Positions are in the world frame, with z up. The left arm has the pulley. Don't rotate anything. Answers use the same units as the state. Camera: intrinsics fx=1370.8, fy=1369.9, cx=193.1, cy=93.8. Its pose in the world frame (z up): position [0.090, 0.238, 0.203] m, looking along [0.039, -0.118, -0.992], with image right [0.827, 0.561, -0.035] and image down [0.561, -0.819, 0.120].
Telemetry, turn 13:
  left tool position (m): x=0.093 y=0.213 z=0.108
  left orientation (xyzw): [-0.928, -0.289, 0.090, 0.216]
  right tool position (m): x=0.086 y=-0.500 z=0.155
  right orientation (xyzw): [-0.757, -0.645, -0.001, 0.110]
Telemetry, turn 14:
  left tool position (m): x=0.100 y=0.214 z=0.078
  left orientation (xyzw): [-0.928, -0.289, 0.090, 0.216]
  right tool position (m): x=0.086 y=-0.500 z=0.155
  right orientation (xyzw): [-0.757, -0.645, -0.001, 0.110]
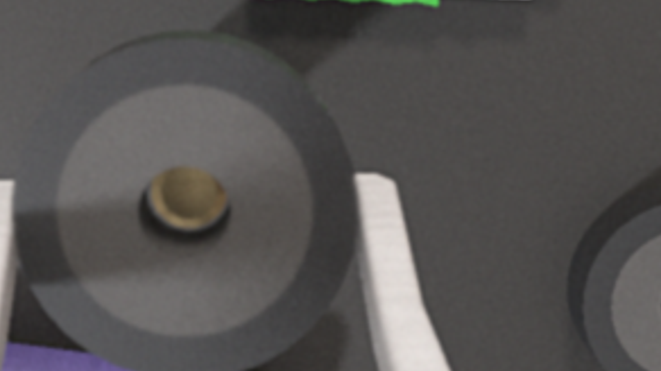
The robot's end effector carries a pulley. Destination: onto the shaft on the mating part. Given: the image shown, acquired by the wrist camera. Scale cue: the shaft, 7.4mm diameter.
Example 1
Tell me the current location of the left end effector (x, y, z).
x=0.100 y=0.214 z=0.078
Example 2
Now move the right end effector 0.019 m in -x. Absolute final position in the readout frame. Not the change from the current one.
x=0.067 y=-0.500 z=0.155
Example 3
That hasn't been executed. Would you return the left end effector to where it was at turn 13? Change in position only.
x=-0.007 y=-0.001 z=0.030
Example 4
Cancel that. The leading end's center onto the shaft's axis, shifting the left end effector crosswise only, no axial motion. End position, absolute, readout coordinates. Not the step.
x=0.100 y=0.214 z=0.078
